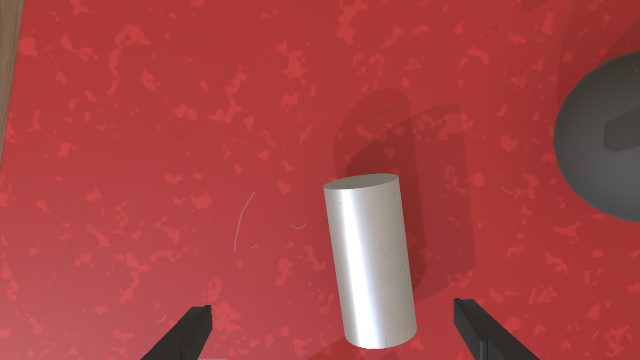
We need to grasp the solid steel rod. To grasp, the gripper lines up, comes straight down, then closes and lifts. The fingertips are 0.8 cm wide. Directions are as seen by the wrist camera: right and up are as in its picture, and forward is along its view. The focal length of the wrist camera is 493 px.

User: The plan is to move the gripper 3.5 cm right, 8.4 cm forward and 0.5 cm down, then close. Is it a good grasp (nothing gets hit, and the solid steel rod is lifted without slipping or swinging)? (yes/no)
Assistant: yes
